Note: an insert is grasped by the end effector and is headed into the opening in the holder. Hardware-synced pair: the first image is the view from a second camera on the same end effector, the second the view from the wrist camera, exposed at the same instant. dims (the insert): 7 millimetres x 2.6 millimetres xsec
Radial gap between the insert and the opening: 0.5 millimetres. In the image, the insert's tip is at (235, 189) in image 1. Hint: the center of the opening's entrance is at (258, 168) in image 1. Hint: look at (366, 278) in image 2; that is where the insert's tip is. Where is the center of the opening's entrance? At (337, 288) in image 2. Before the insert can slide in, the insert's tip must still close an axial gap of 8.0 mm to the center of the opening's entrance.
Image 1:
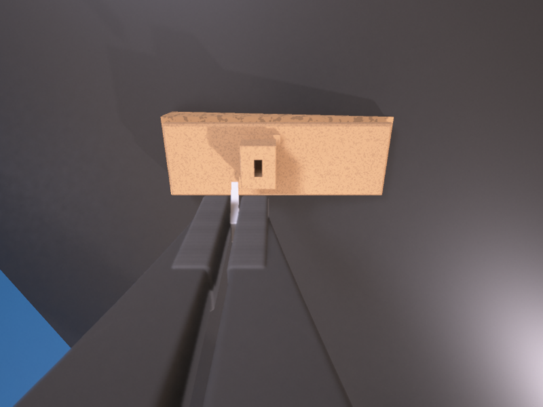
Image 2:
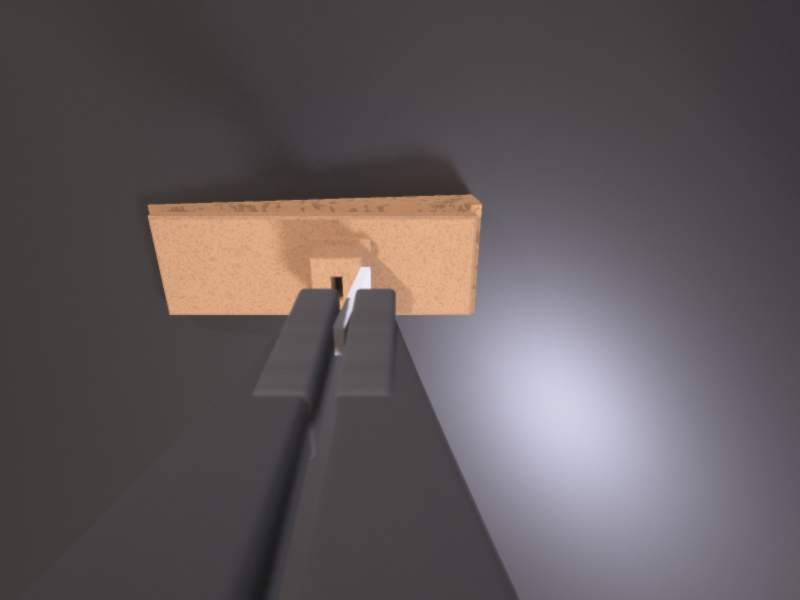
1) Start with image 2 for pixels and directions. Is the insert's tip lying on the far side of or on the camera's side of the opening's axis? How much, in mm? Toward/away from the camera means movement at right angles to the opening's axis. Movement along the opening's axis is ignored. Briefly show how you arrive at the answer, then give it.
Image 2: tip at (366, 278), opening at (337, 288)
Image 1: tip at (235, 189), opening at (258, 168)
Let g be the gap along the axis, d the offset away from image 2's camera, and s the offset to the right in image 2
s ≈ 7.7 mm
In image 2 it looks -5.2 mm out along the axis: 0.42 g + 0.91 d - 0.05 s = -5.2
In image 1 it looks 10.0 mm out along the axis: 0.32 g - 0.94 d - 0.12 s = 10.0
Solving: g = 7.9 mm, d = -8.9 mm
Answer: Camera's side, 8.9 mm

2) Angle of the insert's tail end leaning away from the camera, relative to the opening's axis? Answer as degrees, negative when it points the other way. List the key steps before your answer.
If it were straight, the insert would be seen about 23° from end-on
It's seen about 24° from end-on
Its tail end leans 24 - 23 = 1° away from the camera, so its tip points towards the camera
Answer: 1

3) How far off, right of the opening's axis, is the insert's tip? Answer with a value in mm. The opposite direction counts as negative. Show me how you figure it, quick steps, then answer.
Tip at (366, 278), opening at (337, 288)
Gap along the axis ≈ 8.0 mm
Pushed straight in, it lands at (367, 268)
Its miss has a component of 25.3 px right
Scale that way ≈ 3.29 px/mm
Offset = 25.3 / 3.29 = 7.7 mm
Answer: 7.7

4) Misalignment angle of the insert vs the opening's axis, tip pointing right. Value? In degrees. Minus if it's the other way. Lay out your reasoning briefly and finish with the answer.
Tip at (366, 278)
30 mm back along its center line: (345, 327)
If it were straight, that would be at (358, 327)
The difference has a component of 12.3 px left
At about 4.31 px/mm, that's 12.3 / 4.31 = 2.9 mm
Its tail end leans asin(2.9 / 30) = 6° that way, so its tip points right
Answer: 6
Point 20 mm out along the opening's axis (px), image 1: (256, 185)
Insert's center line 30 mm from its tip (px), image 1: (234, 222)
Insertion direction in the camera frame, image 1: [0.00, -0.42, 0.91]
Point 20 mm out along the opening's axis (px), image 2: (328, 318)
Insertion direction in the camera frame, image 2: [0.00, -0.42, 0.91]
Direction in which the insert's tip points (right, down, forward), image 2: [0.10, -0.42, 0.90]
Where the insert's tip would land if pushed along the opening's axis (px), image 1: (236, 182)

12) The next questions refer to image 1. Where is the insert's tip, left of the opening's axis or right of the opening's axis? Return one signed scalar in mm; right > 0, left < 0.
-8.0

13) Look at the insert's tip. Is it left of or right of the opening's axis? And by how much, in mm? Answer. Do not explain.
Left, 8.0 mm
